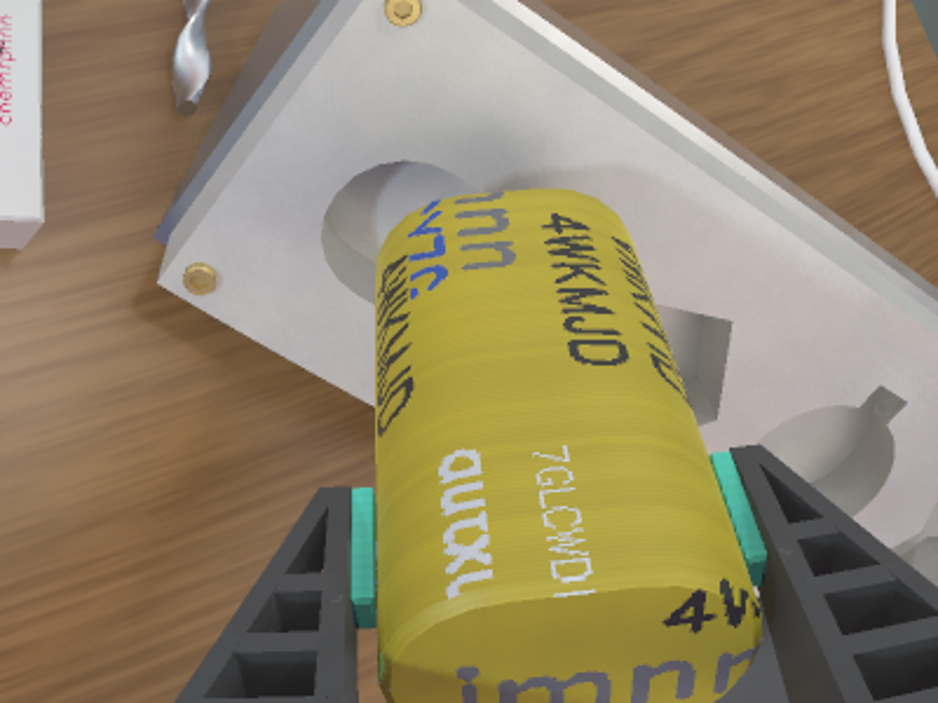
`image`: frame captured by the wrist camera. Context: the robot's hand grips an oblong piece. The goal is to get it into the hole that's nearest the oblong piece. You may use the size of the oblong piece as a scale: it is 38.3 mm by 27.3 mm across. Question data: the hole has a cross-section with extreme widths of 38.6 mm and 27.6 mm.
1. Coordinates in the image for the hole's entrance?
[431, 252]
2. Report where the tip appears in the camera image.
[505, 267]
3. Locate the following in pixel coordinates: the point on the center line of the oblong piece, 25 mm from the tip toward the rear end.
[523, 371]
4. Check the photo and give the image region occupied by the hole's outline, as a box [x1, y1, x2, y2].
[321, 162, 538, 335]
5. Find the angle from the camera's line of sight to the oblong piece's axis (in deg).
34
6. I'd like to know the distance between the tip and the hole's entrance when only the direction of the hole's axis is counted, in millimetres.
21.6
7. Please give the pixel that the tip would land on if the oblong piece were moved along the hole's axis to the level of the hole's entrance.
[489, 201]
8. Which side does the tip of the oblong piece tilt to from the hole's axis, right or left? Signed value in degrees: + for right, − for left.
2
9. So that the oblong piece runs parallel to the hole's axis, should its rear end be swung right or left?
Right
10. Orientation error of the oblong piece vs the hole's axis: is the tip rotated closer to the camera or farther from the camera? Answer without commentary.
Closer
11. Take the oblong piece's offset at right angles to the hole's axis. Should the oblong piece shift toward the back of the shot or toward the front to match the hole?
Toward the back
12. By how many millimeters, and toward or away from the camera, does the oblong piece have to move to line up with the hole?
7.6 mm away from the camera.
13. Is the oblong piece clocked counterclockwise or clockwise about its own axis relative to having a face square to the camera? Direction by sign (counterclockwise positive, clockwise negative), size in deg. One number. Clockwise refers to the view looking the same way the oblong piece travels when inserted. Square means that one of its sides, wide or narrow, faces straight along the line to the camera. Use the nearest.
-6
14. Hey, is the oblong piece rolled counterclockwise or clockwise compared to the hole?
Counterclockwise
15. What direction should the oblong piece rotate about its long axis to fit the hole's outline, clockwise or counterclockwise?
Clockwise
